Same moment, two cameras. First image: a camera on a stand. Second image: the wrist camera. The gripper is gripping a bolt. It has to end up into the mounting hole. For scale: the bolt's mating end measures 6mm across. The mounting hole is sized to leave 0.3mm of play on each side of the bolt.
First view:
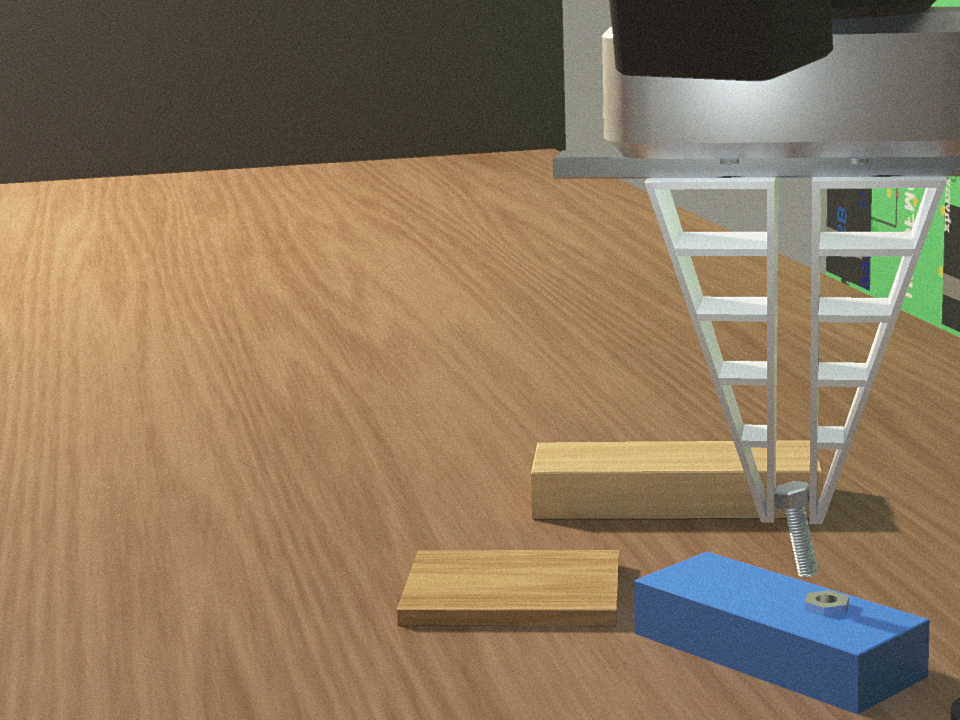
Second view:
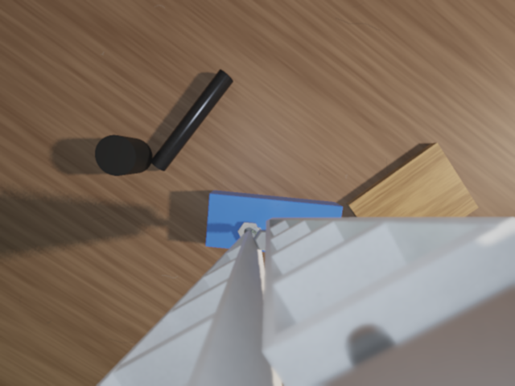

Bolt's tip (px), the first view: (808,573)
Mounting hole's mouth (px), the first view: (826,598)
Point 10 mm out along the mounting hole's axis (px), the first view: (827,566)
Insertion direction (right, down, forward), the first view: [0.04, 0.97, 0.24]
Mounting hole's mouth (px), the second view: (249,232)
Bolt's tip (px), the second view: (256,231)
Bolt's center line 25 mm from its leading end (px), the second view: (264,240)
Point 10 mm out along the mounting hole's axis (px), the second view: (248,237)
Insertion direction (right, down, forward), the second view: [-0.01, -0.14, 0.99]
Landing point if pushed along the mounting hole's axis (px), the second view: (256,228)
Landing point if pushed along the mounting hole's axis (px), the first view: (808,598)
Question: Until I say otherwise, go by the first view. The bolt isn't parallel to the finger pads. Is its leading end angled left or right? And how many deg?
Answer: Right, 11.4°
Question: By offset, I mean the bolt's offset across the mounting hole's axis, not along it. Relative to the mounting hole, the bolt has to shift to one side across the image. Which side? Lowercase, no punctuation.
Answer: right
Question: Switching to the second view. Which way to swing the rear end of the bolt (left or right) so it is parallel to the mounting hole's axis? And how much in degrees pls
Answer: Left, 9.1°
